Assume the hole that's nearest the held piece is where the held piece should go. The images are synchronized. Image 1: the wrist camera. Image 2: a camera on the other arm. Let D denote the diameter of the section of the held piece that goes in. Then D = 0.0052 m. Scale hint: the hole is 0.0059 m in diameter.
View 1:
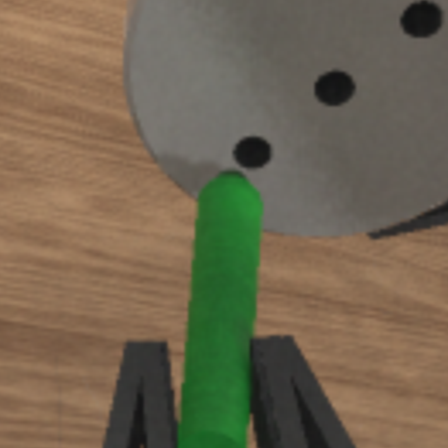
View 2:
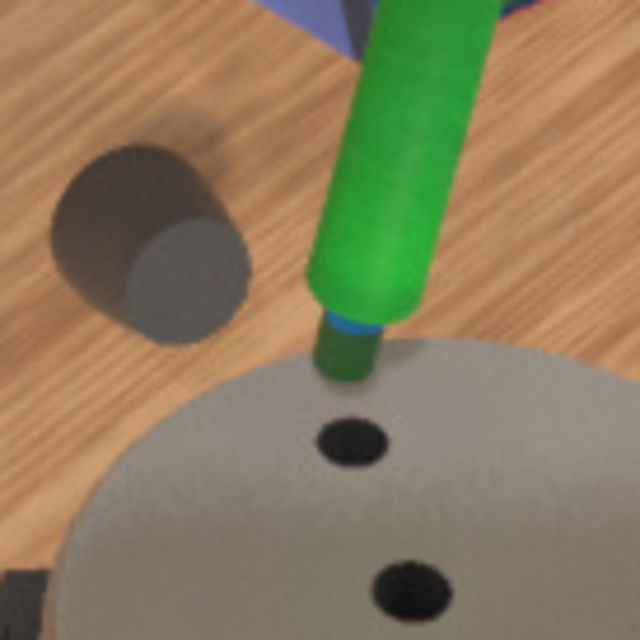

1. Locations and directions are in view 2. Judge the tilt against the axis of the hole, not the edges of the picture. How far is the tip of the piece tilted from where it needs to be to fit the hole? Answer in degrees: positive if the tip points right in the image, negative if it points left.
-11°

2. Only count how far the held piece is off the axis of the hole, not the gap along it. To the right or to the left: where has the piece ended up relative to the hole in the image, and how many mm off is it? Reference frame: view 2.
To the left, 1.0 mm

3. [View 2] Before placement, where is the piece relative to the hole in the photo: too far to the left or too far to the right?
It's too far to the left.

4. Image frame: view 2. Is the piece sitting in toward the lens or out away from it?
out
